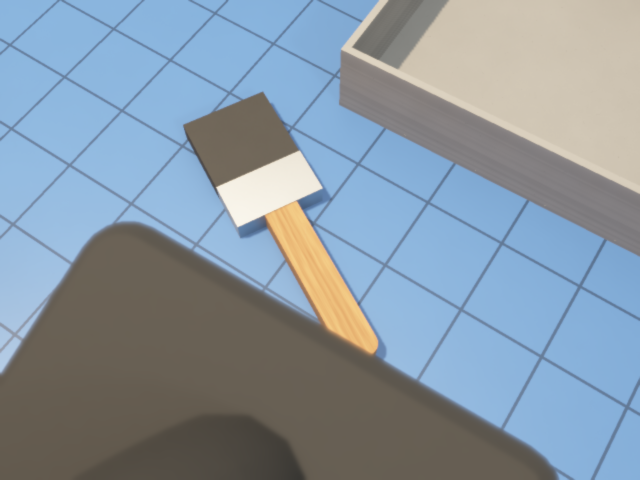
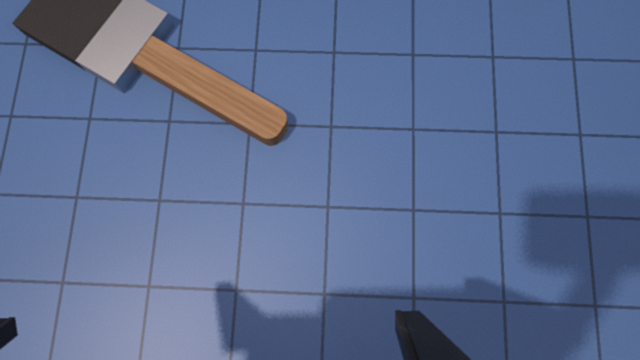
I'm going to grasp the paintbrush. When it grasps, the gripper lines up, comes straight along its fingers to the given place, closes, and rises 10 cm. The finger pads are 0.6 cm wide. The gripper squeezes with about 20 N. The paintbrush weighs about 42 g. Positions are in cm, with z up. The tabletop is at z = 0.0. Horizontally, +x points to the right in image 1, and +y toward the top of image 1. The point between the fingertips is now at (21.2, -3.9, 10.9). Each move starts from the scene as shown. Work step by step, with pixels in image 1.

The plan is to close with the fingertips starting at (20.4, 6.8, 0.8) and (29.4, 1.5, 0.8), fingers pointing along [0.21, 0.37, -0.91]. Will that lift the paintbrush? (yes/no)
Open fingertips: (229, 293) and (422, 400)
Their height above the table: 0.8 cm
Way in: clear.
The fingers overlap it by 0.4 cm from their tips.
They only catch its edge, so the first finger pushes it aside.
Answer: no

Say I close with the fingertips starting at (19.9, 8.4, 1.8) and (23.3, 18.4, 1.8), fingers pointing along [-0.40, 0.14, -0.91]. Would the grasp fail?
Open fingertips: (218, 254) and (292, 89)
Their height above the table: 1.8 cm
Way in: clear.
Between the pads: nothing. They close 0.4 cm short of it.
Answer: Yes.

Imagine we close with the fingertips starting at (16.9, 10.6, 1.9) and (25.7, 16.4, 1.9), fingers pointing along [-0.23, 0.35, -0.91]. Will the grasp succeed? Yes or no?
Open fingertips: (162, 214) and (337, 118)
Their height above the table: 1.9 cm
Way in: clear.
Between the pads: nothing. They close 0.5 cm short of it.
Answer: No
